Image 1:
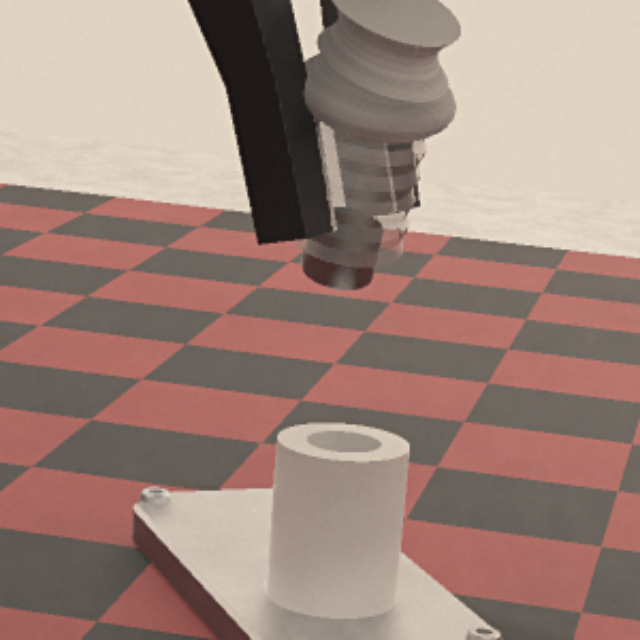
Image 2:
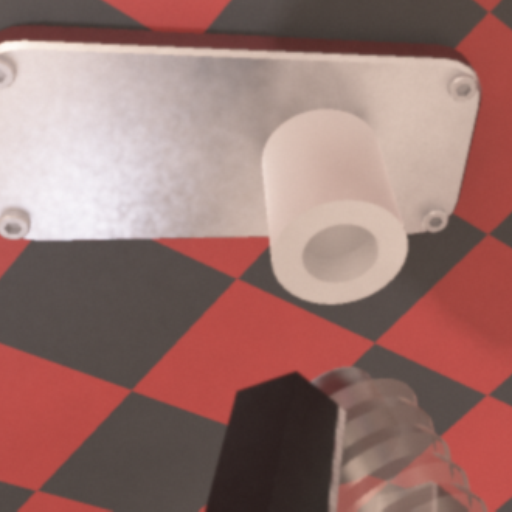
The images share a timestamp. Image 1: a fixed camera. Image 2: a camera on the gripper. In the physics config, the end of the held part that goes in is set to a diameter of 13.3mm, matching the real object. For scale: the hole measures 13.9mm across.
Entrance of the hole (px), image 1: (343, 441)
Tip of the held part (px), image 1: (336, 273)
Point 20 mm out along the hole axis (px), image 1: (352, 335)
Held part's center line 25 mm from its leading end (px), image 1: (363, 149)
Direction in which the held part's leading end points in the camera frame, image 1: [-0.19, 0.87, 0.46]
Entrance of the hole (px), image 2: (340, 254)
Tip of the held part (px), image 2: (330, 398)
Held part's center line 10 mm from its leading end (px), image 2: (358, 450)
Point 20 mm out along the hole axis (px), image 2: (357, 336)
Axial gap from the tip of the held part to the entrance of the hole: 30.4 mm
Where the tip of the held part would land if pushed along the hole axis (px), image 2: (309, 262)
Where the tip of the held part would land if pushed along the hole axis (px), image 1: (323, 433)
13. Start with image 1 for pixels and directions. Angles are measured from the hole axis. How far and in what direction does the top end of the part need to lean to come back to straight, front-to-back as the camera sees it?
15° away from the camera
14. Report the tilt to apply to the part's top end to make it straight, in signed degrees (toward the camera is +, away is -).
-15°
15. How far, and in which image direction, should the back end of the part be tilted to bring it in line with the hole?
7° to the left
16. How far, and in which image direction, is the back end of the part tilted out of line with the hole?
7° to the right
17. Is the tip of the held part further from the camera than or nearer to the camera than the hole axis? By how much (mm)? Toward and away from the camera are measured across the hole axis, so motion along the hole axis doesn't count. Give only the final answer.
4.3 mm further
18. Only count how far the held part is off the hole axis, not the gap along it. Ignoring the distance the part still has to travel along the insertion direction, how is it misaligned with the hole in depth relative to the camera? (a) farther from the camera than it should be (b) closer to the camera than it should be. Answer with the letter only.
a
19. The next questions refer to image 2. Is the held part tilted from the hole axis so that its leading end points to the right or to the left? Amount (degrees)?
16° left
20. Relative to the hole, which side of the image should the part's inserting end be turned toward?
Right
